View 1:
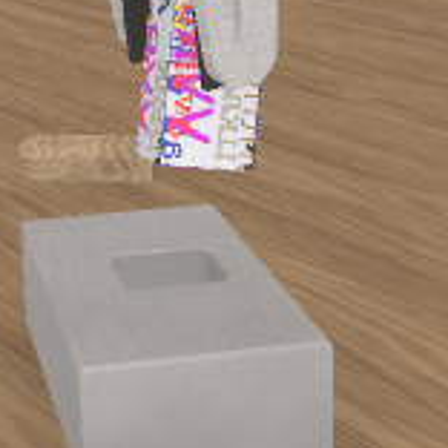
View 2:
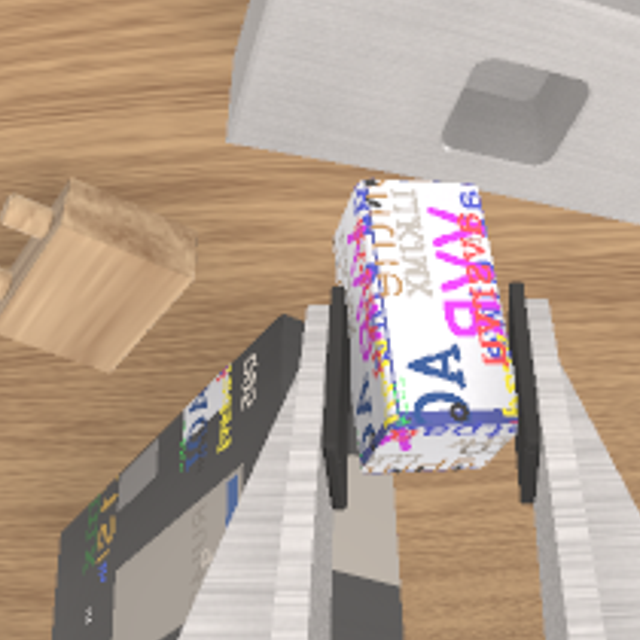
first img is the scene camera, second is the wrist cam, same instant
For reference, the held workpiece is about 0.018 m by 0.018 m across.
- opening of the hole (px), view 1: [168, 267]
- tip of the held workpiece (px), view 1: [193, 162]
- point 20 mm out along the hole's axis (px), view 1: [165, 170]
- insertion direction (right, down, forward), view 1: [0.04, 0.96, 0.29]
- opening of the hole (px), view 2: [515, 116]
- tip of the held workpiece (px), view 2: [403, 214]
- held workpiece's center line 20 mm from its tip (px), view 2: [423, 338]
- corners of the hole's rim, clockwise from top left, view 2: [480, 56], [597, 86], [546, 171], [436, 147]
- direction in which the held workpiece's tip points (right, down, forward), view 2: [-0.16, -0.92, 0.36]
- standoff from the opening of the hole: 27.2 mm
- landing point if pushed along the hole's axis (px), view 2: [394, 93]
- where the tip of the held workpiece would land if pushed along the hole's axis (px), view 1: [197, 303]
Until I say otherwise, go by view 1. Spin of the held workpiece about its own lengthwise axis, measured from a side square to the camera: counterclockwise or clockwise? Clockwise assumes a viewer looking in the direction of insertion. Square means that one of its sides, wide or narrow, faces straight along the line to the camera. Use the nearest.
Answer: counterclockwise
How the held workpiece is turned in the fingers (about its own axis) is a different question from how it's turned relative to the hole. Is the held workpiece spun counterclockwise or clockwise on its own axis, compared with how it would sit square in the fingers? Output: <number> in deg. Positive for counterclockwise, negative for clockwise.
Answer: -17.8
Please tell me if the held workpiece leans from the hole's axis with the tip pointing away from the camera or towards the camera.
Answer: towards
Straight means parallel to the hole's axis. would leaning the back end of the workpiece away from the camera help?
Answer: no
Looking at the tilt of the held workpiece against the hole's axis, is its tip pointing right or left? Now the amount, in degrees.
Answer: 7.2° left
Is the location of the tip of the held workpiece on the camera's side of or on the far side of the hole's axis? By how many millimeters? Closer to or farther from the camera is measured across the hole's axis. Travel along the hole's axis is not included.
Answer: 20.3 mm to the camera's side
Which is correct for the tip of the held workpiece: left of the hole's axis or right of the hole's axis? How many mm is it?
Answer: 5.3 mm right
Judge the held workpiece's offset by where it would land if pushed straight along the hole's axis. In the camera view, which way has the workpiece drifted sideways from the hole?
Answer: To the right
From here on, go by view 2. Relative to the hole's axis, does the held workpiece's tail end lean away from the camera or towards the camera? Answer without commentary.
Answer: away
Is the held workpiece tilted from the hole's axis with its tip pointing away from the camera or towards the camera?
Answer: towards
